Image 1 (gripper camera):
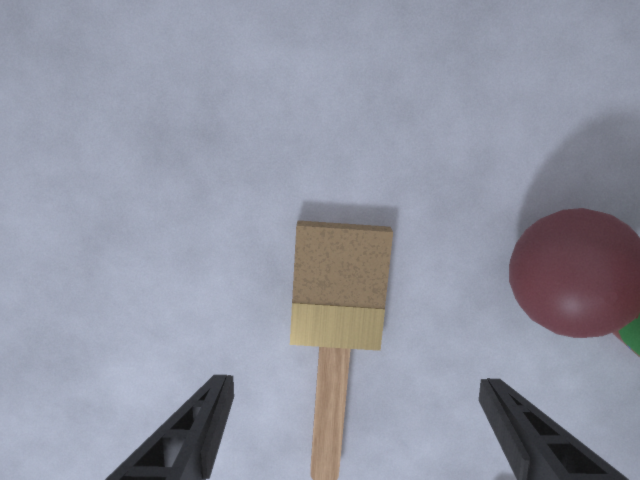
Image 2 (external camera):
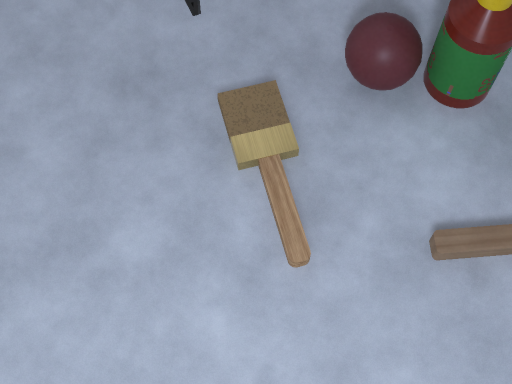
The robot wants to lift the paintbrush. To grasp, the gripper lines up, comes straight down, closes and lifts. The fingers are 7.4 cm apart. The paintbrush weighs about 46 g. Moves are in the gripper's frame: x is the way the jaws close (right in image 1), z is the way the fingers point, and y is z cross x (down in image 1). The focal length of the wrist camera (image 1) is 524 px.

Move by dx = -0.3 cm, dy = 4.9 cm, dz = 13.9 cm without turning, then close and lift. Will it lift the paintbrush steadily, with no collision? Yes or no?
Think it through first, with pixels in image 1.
Open fingertips: [271, 330] and [399, 332]
Their height above the table: 0.8 cm
Way in: clear.
The fingers overlap it by 0.5 cm from their tips.
Width at the pads: 5.2 cm
Once gripped, the pads press on it head-on.
Weight: about 46 g
Center of mass: [335, 333], 0.2 cm horizontally from the middle of where it's gripped
The pads can hold that.
Answer: Yes
